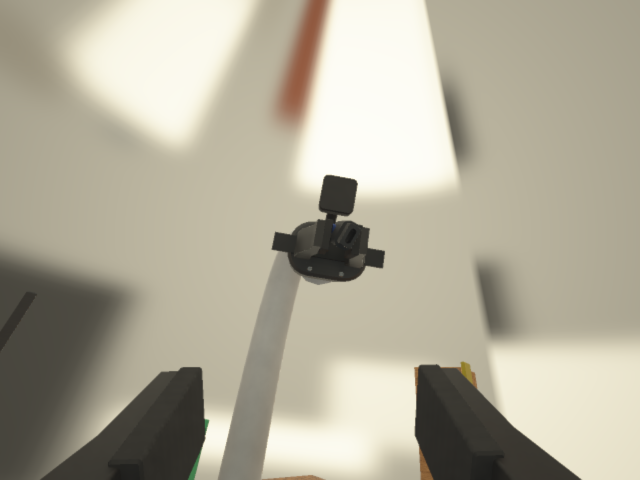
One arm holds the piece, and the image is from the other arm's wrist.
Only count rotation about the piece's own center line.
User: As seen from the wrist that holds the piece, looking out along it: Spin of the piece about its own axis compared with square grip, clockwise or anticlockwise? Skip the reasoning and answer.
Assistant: Anticlockwise
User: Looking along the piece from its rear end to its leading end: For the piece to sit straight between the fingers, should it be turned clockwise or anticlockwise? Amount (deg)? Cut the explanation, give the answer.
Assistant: Clockwise, 20.3°
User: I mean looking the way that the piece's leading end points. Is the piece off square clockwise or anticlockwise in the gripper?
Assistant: Anticlockwise
